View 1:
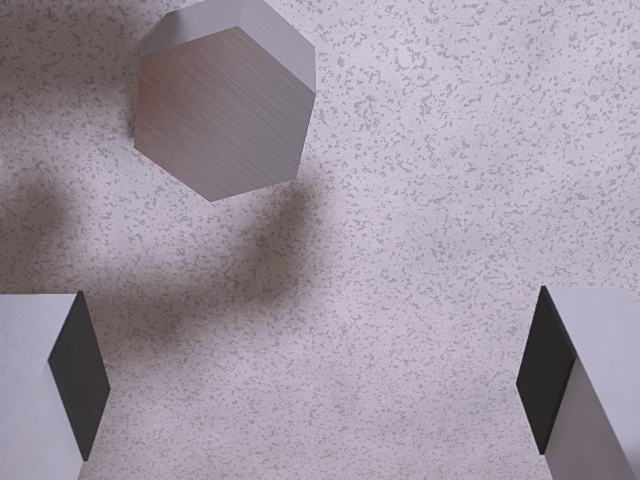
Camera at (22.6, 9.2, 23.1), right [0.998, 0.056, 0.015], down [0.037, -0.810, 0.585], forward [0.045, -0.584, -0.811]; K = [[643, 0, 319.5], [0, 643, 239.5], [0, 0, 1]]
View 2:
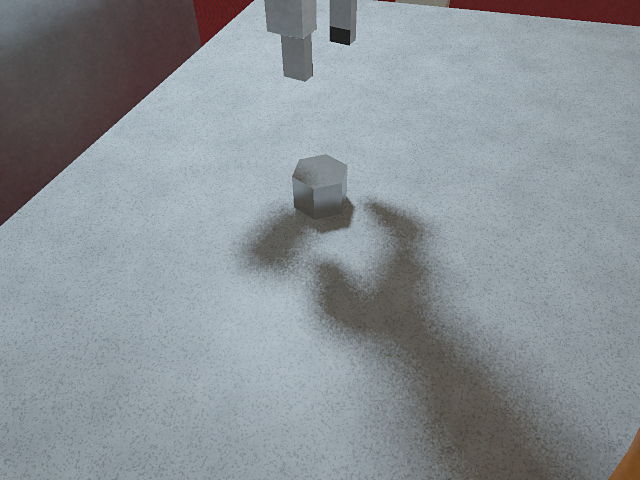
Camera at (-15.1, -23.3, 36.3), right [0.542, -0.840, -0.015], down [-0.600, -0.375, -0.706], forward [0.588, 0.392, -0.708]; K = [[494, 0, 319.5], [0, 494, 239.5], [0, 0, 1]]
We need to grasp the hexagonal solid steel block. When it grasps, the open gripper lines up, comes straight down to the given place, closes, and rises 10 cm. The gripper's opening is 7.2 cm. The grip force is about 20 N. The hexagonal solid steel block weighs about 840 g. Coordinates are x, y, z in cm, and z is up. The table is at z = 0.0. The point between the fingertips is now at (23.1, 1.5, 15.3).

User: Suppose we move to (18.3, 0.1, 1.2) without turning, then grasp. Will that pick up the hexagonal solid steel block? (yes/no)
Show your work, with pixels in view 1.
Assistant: Open fingertips: (74, 81) and (277, 80)
Their height above the table: 1.2 cm
Way in: a finger hits the hexagonal solid steel block at (274, 130).
Answer: no

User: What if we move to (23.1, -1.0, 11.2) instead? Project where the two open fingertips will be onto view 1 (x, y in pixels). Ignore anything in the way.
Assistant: (158, 292) and (455, 289)

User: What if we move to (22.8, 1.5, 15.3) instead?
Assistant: (84, 342) and (513, 336)

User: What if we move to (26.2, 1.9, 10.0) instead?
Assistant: (293, 171) and (601, 168)
